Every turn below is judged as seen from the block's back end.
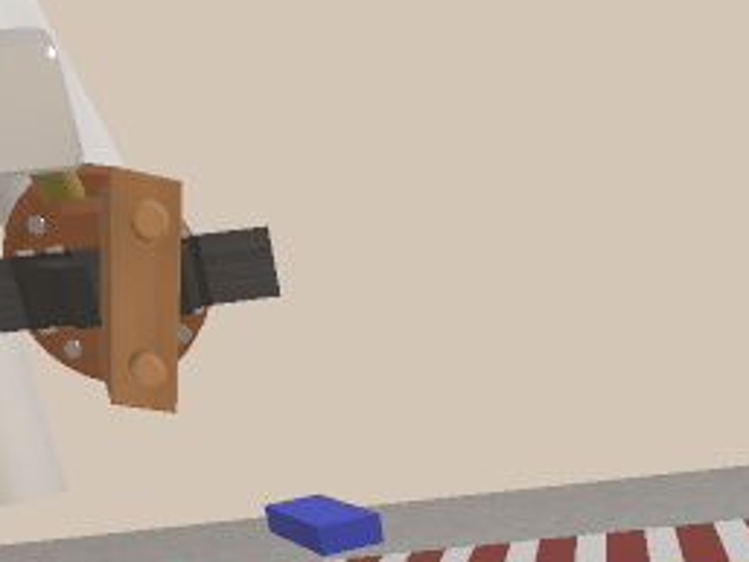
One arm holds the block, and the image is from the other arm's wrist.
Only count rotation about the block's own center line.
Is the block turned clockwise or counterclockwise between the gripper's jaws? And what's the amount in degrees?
16° counterclockwise

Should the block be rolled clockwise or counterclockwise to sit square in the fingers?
clockwise
